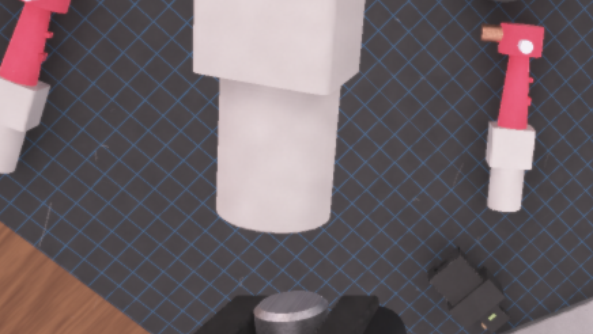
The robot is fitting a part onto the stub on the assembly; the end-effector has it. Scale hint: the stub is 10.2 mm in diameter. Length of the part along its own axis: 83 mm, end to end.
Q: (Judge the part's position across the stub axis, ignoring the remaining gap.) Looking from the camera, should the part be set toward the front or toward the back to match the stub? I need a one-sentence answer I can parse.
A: It should be set toward the front.
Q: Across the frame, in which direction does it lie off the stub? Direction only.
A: left
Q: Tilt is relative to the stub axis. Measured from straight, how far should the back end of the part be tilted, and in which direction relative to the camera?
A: 6°, away from the camera
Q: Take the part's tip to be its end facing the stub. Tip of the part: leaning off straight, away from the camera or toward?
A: Away
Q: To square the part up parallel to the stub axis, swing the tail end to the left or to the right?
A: left
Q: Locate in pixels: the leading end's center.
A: (274, 213)
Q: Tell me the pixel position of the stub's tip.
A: (290, 301)
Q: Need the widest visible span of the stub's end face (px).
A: 63 px
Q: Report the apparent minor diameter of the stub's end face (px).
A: 22 px
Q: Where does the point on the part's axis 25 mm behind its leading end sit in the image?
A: (283, 38)
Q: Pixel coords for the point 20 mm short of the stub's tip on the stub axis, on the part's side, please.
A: (275, 163)
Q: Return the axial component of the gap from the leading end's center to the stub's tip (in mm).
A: 11.1 mm
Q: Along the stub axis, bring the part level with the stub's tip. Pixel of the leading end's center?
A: (282, 284)
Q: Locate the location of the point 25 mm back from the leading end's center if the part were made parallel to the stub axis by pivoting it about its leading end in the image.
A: (253, 34)
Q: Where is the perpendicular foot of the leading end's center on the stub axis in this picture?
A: (282, 226)
